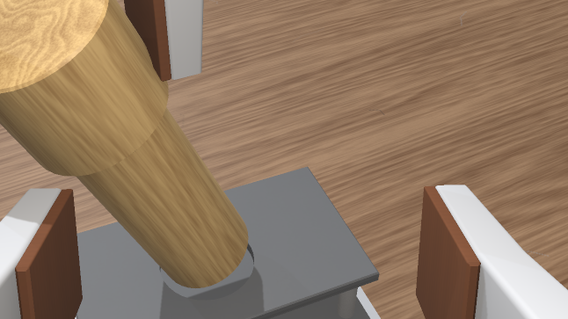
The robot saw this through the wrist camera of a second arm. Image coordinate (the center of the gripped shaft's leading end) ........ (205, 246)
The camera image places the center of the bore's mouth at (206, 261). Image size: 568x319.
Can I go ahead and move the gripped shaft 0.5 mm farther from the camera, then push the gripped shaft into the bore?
No. That move goes the wrong way. Swing the gripped shaft's top 20 deg right and 8 deg farther from the camera, pivoting on its tip. Move the gripped shaft 0.5 mm closer to the camera. Then guide it straight in.
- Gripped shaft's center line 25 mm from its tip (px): (166, 197)
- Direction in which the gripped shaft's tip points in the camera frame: [0.31, 0.60, 0.74]
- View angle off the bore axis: 39 deg
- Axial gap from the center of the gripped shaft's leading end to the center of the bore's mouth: 5.7 mm
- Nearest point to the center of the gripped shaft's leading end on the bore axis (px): (206, 247)
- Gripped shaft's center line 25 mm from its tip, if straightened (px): (200, 179)
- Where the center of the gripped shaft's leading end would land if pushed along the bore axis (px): (206, 259)
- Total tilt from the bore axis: 22 deg
